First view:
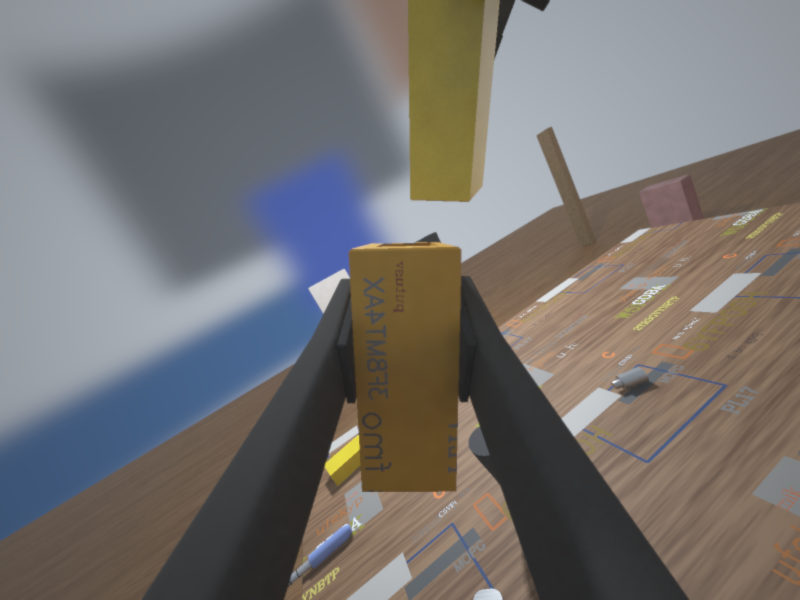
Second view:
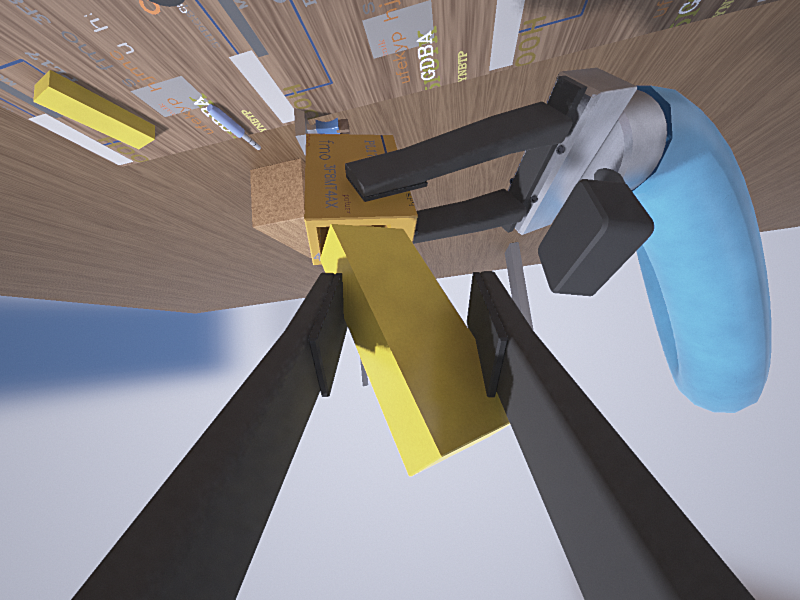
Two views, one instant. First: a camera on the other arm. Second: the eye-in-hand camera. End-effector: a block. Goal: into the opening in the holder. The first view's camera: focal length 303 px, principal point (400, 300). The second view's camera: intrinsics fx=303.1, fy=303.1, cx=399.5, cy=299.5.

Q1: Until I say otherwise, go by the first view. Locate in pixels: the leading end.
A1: (450, 193)
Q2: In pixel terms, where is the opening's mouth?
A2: (407, 244)
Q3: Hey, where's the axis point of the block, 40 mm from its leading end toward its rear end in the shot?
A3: (457, 31)
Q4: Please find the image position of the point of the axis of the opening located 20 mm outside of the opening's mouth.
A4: (406, 181)
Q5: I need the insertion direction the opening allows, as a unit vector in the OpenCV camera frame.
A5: [0.02, 0.98, 0.21]
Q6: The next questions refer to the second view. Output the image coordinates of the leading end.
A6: (362, 243)
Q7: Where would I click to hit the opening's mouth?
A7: (354, 241)
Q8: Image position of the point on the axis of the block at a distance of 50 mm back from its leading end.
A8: (419, 350)
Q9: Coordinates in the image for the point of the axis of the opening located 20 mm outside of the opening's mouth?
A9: (358, 274)
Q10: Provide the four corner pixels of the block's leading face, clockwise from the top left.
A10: (330, 223), (403, 228), (387, 258), (319, 258)
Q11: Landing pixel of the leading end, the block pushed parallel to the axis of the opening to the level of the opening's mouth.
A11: (358, 216)
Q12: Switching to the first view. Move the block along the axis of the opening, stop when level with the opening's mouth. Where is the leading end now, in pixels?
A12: (449, 243)
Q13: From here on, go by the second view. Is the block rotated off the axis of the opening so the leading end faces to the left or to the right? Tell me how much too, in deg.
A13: Left, 15°
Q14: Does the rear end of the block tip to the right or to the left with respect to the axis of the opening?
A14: Right
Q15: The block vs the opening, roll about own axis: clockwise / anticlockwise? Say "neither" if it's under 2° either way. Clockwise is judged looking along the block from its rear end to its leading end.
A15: Clockwise
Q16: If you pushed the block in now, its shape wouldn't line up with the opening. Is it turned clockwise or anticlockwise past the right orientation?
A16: It's turned clockwise past it.
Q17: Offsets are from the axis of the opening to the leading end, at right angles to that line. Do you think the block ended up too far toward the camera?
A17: Yes
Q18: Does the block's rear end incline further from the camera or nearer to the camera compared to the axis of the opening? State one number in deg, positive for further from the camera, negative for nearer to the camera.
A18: +1
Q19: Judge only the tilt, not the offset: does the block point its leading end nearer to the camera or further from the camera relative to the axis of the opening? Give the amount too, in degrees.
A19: Nearer, 1°
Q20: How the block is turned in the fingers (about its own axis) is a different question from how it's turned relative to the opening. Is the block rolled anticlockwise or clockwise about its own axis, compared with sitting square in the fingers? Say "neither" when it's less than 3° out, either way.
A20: Clockwise
